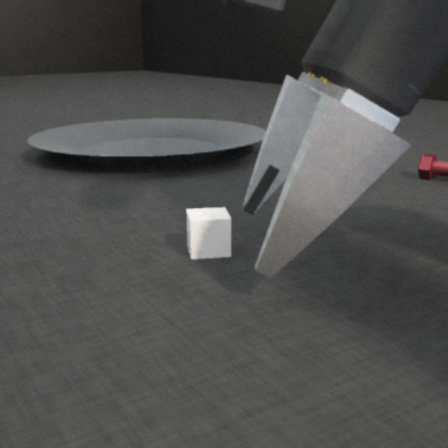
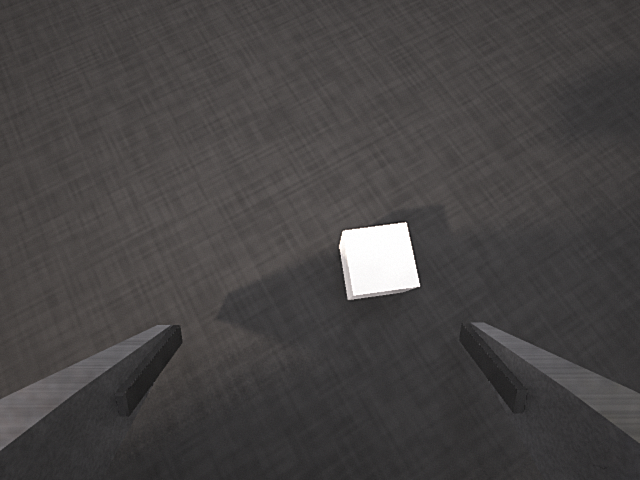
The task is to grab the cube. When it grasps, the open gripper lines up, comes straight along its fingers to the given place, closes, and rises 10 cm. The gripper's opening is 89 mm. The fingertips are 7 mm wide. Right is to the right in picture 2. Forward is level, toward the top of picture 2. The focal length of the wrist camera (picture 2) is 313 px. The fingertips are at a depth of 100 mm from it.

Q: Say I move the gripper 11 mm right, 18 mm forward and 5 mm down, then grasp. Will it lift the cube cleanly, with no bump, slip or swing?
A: Yes.
